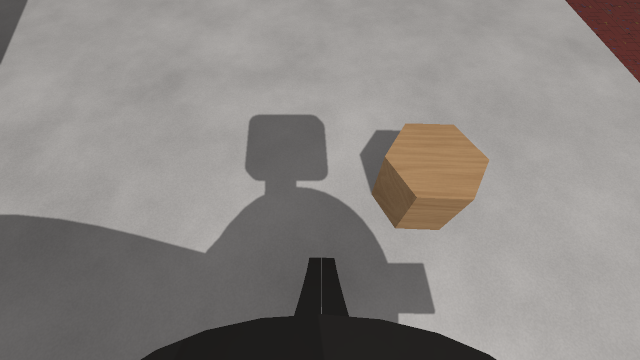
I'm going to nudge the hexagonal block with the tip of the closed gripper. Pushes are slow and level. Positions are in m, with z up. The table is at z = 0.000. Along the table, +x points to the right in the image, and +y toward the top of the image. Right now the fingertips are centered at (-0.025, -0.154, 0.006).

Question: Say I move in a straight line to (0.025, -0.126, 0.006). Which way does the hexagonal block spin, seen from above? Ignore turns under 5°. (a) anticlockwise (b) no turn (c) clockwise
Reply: a

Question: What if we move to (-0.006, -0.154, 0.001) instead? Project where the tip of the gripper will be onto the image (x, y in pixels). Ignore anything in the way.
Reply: (369, 267)
